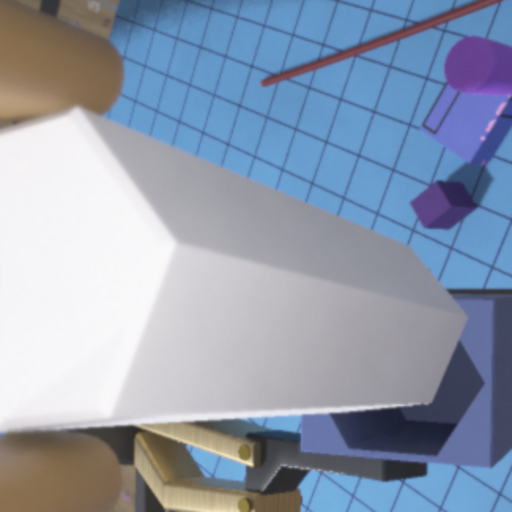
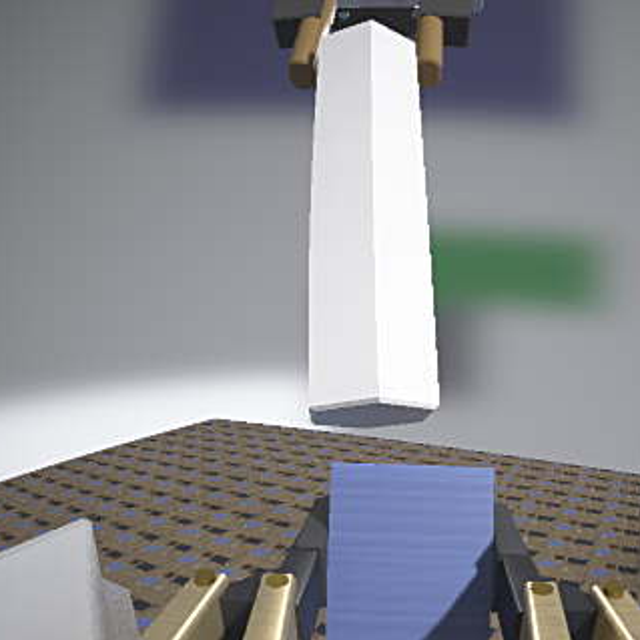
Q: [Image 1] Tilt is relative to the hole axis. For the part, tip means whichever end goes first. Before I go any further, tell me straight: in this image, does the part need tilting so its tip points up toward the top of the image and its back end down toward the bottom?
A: Yes
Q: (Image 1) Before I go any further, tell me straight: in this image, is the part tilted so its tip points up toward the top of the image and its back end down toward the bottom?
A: No
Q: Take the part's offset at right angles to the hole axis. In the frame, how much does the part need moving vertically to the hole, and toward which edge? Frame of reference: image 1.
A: 12 mm, toward the bottom edge
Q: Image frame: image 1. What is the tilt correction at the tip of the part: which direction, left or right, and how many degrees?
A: Left, 2°
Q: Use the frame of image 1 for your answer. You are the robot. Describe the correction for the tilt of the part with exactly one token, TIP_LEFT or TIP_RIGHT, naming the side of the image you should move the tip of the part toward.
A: TIP_LEFT
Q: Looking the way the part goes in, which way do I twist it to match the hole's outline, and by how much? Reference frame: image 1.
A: Clockwise, 10°
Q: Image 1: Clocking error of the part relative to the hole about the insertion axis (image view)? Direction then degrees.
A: CCW 10 deg
